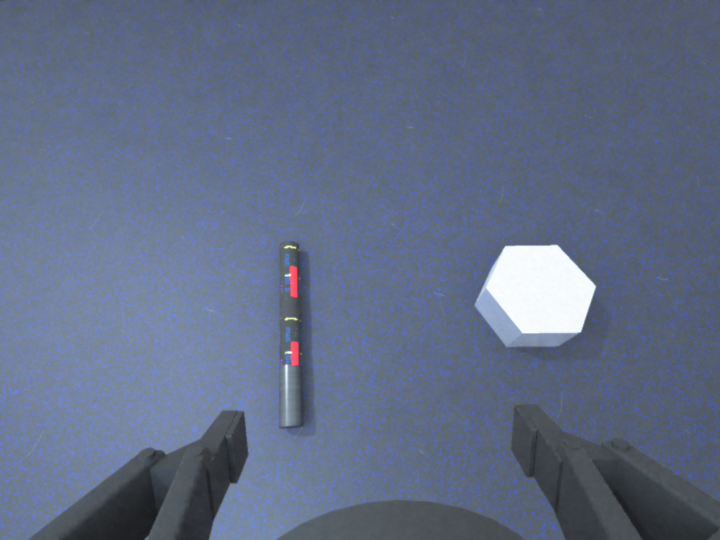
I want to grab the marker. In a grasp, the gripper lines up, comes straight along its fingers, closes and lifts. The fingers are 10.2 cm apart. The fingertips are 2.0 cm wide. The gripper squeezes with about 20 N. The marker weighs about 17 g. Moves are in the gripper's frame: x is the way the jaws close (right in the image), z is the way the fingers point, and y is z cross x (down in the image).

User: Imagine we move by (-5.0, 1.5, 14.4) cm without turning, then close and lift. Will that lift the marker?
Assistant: Yes
